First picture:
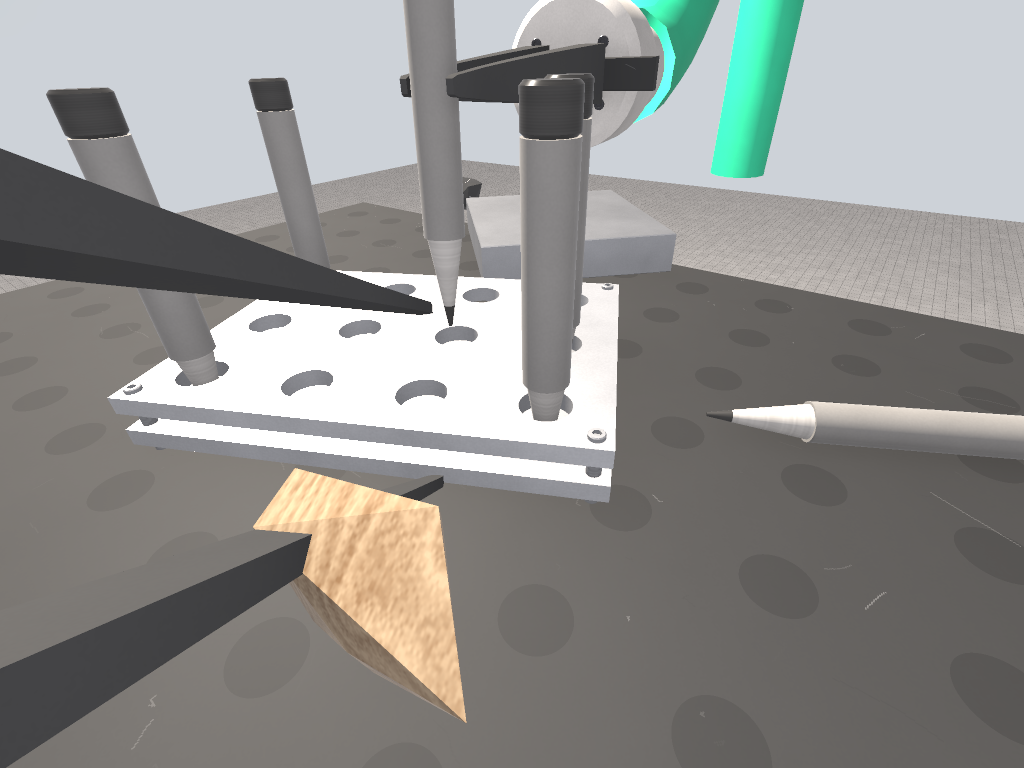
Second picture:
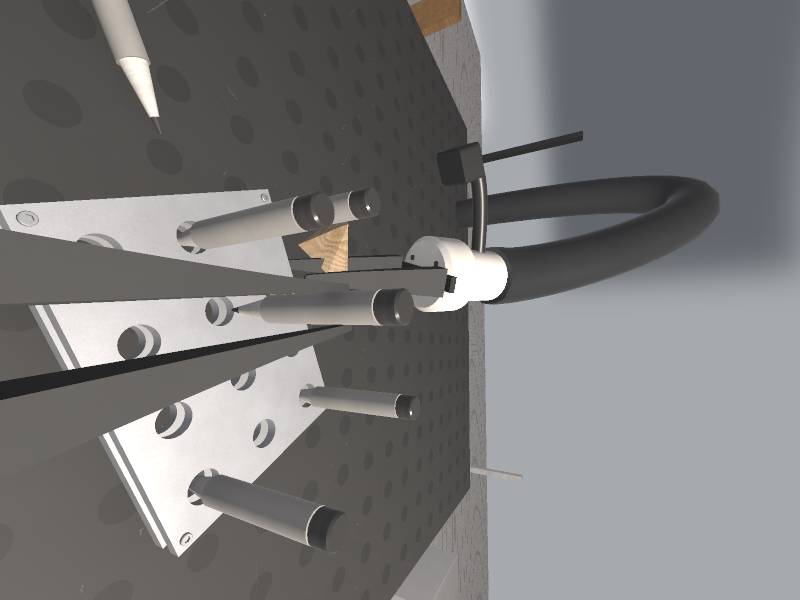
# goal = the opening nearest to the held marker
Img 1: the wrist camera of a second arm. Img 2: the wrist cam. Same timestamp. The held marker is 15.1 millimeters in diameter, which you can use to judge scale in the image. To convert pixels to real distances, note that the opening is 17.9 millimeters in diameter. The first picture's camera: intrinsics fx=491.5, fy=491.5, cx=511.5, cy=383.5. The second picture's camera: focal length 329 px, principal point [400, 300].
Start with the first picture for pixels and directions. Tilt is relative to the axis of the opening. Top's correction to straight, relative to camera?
4° toward the camera.
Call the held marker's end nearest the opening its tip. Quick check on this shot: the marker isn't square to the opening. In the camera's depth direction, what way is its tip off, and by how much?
Toward the camera, 4°
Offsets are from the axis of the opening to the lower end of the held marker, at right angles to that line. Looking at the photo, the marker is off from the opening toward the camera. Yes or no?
Yes
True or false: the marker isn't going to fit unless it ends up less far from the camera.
False
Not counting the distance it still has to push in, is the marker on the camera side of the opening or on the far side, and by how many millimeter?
On the camera side, 2.7 mm.
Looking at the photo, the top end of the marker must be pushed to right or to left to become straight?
left
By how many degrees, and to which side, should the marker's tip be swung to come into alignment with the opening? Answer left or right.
2 degrees, right
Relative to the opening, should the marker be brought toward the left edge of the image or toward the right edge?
It should be brought toward the right edge.
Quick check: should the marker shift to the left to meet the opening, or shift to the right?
It should shift to the right.
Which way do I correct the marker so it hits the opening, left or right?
right
